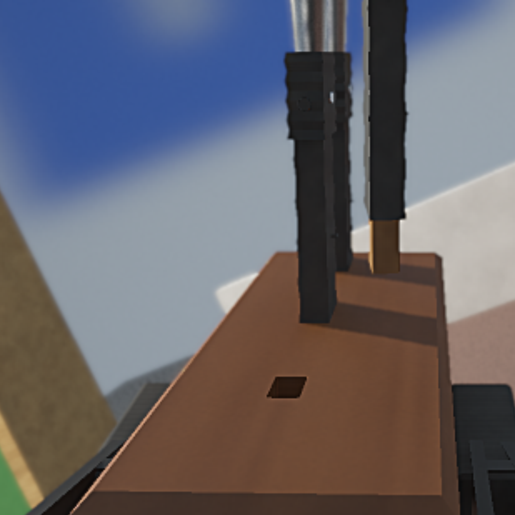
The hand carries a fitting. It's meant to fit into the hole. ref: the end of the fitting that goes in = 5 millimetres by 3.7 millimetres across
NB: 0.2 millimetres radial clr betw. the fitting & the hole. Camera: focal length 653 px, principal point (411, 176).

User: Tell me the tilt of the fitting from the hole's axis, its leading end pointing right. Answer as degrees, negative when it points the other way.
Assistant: 0
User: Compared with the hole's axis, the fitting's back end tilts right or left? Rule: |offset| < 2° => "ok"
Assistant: ok
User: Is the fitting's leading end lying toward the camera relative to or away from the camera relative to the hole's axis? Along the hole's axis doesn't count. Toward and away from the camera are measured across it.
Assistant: away
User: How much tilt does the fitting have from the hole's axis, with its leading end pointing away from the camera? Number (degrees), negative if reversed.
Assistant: 3
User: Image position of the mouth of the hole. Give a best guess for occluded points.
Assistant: (287, 386)
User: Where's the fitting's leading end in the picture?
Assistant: (384, 267)
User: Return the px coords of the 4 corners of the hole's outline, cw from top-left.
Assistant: (275, 376), (307, 376), (299, 398), (265, 397)
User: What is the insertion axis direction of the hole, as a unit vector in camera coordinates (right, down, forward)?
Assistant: [0.00, 0.98, 0.19]
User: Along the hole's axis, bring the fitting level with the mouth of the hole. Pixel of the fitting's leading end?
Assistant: (385, 356)
